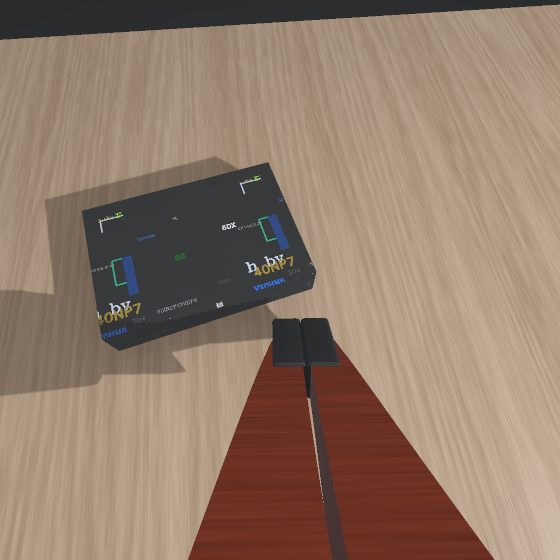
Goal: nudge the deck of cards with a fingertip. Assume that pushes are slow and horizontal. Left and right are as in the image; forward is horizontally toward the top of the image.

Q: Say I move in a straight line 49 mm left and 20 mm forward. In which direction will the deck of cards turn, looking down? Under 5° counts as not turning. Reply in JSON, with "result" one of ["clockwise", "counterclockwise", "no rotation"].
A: {"result": "clockwise"}

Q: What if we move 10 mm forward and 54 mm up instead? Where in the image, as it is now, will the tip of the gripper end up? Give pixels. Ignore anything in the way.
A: (313, 232)

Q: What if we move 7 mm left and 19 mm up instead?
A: (281, 316)
